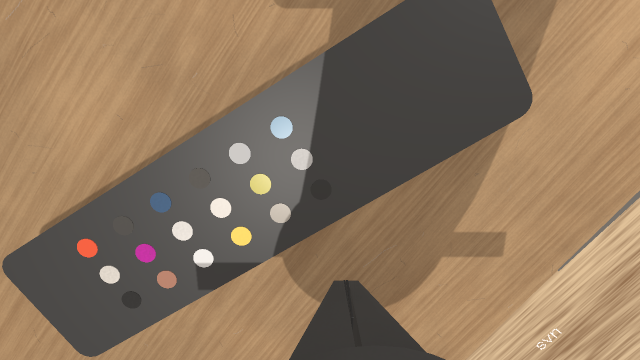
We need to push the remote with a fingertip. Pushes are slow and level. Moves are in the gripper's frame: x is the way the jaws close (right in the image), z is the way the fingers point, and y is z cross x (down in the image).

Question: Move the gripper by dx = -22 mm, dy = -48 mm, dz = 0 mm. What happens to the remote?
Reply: It slides, and turns counterclockwise by about 15° (seen from above).

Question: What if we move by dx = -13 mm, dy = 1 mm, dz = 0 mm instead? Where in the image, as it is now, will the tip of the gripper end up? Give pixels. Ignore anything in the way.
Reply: [312, 287]
